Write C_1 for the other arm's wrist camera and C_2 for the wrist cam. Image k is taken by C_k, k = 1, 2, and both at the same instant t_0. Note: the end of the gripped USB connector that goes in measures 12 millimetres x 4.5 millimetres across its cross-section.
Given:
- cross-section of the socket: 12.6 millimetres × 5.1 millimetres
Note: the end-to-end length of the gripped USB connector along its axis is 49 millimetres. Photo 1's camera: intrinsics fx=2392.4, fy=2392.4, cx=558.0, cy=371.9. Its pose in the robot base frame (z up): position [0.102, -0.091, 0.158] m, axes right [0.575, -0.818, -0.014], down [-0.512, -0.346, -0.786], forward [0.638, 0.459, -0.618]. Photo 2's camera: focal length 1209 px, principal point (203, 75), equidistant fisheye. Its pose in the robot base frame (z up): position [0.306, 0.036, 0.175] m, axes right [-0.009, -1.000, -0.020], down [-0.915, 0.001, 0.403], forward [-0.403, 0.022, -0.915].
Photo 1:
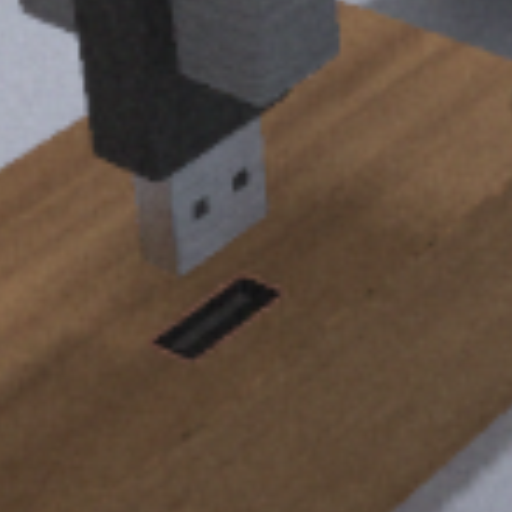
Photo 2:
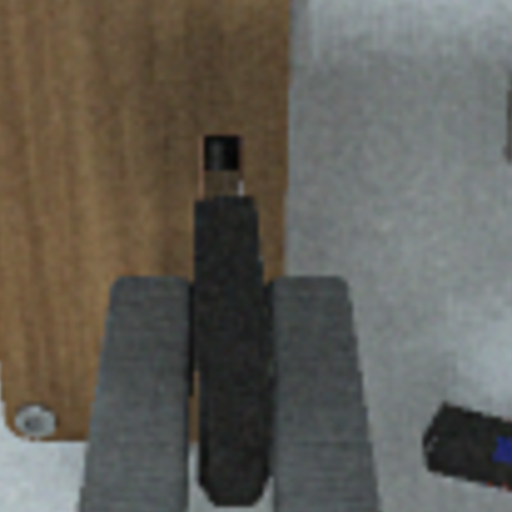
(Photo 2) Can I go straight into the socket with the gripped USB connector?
Yes. It's lined up and straight, so slide it straight in.
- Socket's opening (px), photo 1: (218, 317)
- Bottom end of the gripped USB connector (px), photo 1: (206, 238)
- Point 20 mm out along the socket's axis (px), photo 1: (194, 131)
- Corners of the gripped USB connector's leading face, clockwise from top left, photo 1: (141, 261), (231, 197), (269, 214), (179, 280)
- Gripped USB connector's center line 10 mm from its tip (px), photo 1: (197, 144)
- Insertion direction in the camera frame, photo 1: [0.01, 0.79, 0.62]
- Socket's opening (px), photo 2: (222, 176)
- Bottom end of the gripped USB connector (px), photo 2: (221, 209)
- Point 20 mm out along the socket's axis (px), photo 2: (221, 253)
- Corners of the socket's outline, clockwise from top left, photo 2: (203, 135), (240, 135), (240, 215), (204, 215)
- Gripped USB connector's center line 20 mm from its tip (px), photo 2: (226, 295)
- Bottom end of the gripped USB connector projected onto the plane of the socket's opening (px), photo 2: (222, 177)
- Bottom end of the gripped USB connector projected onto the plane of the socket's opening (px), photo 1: (216, 318)
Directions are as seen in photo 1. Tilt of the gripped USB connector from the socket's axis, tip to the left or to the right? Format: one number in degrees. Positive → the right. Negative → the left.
-1
